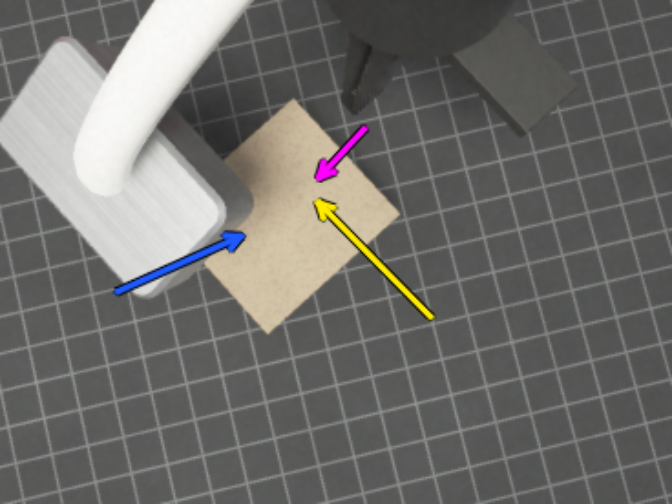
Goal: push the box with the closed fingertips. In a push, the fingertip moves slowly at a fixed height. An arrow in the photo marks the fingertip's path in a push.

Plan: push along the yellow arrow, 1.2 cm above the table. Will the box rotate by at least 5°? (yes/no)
yes
